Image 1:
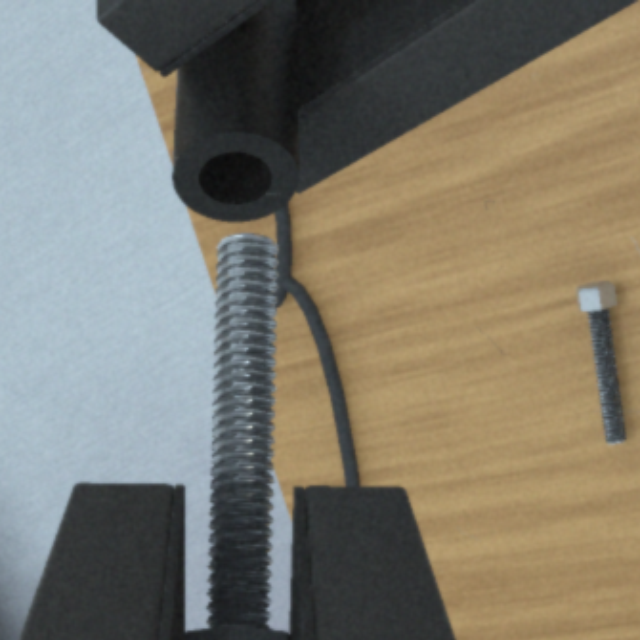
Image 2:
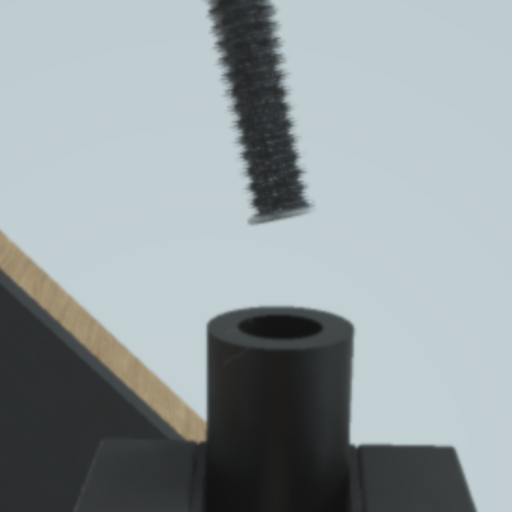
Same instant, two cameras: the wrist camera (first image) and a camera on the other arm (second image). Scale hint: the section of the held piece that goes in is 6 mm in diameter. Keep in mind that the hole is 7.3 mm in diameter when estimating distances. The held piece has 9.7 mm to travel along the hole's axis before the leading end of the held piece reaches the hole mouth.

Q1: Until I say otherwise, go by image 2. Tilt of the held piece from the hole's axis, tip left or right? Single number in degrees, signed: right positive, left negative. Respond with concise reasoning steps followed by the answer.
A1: Tip at (282, 218)
10 mm back along its center line: (258, 94)
If it were straight, that would be at (285, 93)
The difference has a component of 27.4 px left
At about 12.56 px/mm, that's 27.4 / 12.56 = 2.2 mm
Its tail end leans asin(2.2 / 10) = 13° that way, so its tip points right
Answer: 13
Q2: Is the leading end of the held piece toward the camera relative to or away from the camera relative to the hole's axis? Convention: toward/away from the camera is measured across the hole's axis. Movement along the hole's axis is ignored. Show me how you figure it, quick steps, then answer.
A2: Image 2: tip at (282, 218), hole at (280, 326)
Image 1: tip at (247, 245), hole at (235, 178)
Let g be the gap along the axis, d the offset away from image 2's camera, and s the offset to the right in image 2
s ≈ 0.0 mm
In image 2 it looks 8.8 mm out along the axis: 0.96 g + 0.29 d = 8.8
In image 1 it looks 1.3 mm across the axis (right is positive): -0.75 d - 0.66 s = 1.3
Solving: g = 9.7 mm, d = -1.7 mm
Answer: toward
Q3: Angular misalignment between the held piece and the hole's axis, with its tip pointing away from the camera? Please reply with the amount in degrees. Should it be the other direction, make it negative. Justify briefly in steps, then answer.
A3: If it were straight, the held piece would be seen about 77° from end-on
It's seen about 89° from end-on
Its tail end leans 89 - 77 = 12° away from the camera, so its tip points toward the camera
Answer: -12
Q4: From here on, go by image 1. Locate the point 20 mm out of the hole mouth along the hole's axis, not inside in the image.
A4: (232, 337)
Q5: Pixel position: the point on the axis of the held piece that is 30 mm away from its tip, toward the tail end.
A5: (240, 551)
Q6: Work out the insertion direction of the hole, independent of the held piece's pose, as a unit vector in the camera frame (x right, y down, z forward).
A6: [0.04, -0.84, 0.54]
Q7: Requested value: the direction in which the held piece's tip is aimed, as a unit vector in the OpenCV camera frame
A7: [0.04, -0.96, 0.26]
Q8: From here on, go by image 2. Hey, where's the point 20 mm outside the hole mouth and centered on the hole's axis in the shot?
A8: (286, 85)
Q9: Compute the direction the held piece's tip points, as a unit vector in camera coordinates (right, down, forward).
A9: [0.20, 0.96, 0.18]
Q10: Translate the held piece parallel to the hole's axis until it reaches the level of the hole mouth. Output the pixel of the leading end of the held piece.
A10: (279, 332)
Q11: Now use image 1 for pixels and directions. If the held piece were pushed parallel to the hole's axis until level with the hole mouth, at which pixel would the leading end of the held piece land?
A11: (248, 171)
